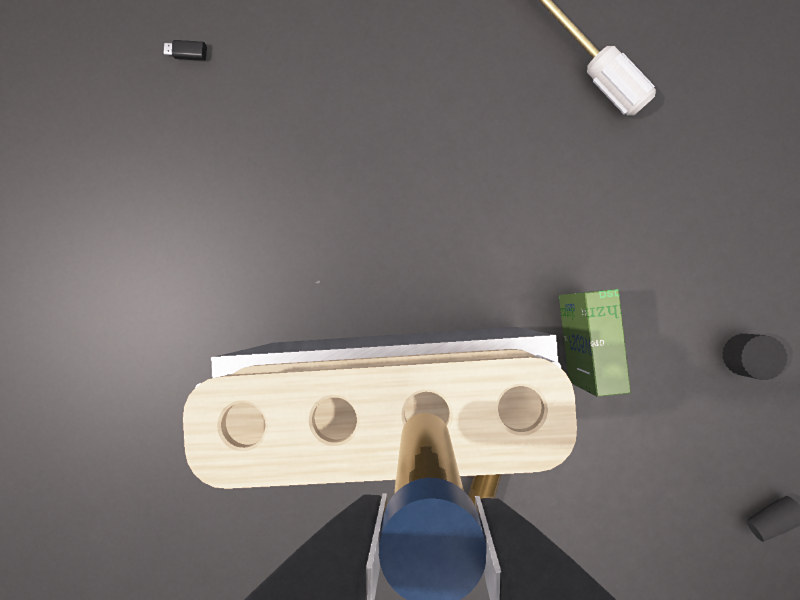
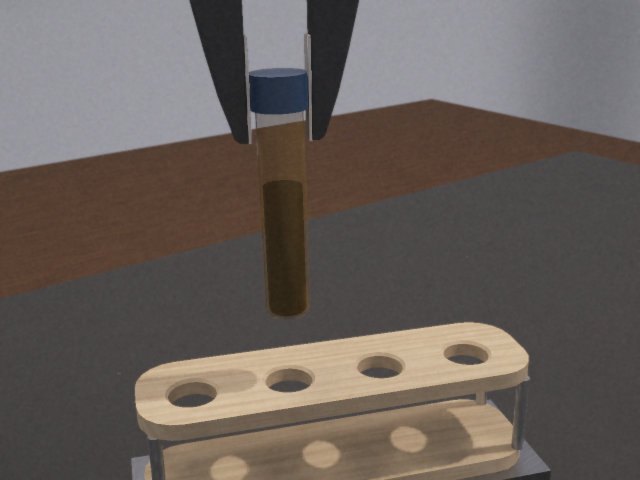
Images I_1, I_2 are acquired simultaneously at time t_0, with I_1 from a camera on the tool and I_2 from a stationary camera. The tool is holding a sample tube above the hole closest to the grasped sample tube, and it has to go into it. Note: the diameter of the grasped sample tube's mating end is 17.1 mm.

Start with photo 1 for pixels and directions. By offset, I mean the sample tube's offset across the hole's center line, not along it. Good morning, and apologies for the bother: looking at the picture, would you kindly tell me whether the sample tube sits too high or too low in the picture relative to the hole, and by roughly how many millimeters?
Too low, by 1.9 mm
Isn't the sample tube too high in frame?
No
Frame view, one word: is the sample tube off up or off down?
down
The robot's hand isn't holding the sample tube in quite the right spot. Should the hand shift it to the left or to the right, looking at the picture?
It should shift it to the right.
